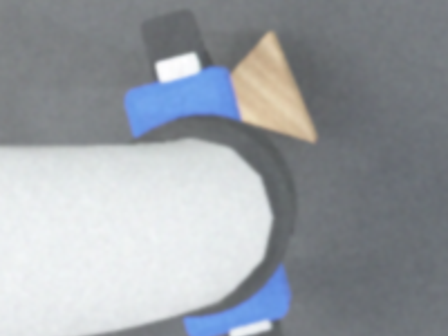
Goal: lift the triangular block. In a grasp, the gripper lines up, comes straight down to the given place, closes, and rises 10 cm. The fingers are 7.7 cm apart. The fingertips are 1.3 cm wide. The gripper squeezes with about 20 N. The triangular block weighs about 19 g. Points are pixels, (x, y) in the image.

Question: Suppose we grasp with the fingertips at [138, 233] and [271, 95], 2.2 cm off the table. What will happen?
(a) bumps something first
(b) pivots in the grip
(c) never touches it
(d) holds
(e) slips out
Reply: a
